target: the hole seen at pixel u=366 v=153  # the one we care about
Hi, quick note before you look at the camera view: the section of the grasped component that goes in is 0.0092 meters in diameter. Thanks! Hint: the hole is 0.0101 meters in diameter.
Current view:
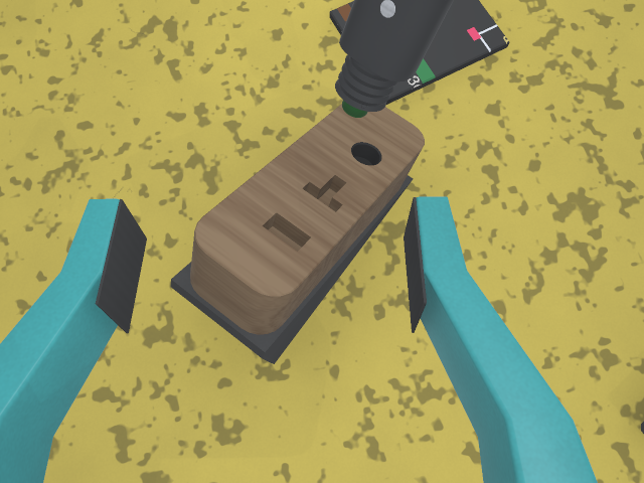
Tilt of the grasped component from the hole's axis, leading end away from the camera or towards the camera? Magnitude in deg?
towards, 4°
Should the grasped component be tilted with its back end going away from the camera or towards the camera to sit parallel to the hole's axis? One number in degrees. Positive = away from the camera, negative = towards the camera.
-4
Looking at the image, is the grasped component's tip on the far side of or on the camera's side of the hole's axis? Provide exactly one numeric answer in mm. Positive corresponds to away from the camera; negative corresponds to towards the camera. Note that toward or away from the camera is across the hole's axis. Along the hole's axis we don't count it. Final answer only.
6.3
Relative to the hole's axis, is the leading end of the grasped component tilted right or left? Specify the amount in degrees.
left, 3°
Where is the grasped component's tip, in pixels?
[353, 109]
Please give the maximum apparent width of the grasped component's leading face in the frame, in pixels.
24 px
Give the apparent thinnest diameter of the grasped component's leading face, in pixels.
14 px
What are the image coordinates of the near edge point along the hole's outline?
[363, 162]
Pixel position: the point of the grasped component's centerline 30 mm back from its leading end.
[390, 28]
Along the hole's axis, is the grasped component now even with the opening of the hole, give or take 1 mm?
no
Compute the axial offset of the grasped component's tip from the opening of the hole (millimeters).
10.0 mm
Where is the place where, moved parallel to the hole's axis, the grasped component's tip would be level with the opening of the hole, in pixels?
[345, 131]
